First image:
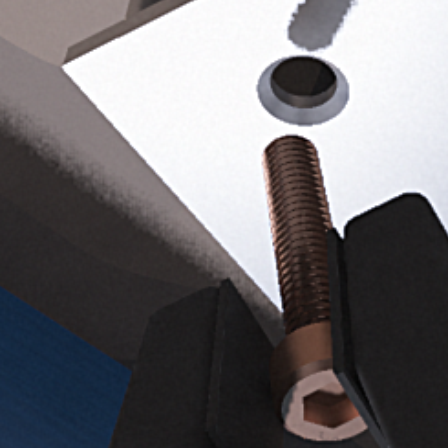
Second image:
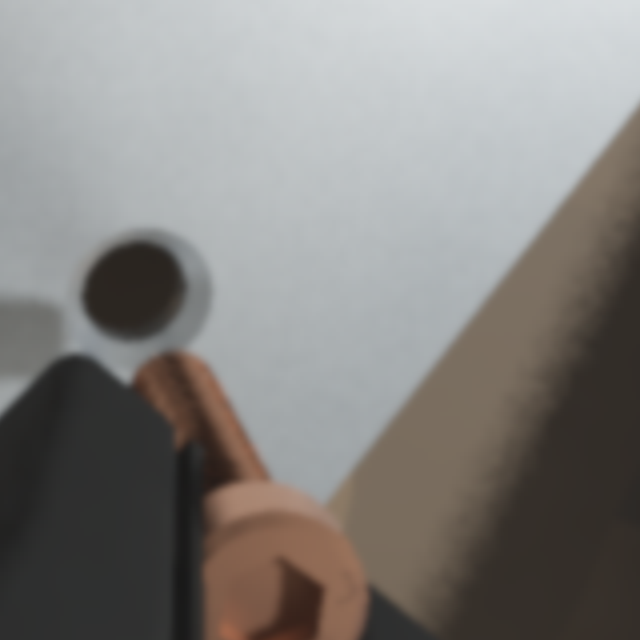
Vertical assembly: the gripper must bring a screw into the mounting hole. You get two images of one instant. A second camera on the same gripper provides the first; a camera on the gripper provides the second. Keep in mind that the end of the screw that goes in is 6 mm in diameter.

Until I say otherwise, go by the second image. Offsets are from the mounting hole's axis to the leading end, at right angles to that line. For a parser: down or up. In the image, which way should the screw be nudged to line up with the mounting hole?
up
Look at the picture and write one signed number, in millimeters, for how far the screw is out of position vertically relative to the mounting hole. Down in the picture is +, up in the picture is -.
+1.3 mm
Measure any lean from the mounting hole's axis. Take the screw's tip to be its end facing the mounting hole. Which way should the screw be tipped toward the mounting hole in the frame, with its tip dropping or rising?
rising
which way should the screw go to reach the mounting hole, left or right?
right
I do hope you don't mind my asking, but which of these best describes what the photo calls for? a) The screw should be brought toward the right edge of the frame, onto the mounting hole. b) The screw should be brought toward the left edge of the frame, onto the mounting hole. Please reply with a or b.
a
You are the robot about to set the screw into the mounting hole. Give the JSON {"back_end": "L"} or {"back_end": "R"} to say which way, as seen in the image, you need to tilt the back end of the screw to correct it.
{"back_end": "R"}
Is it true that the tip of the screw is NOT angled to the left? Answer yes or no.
yes
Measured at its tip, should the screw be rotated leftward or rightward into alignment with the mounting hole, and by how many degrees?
Leftward, 7°
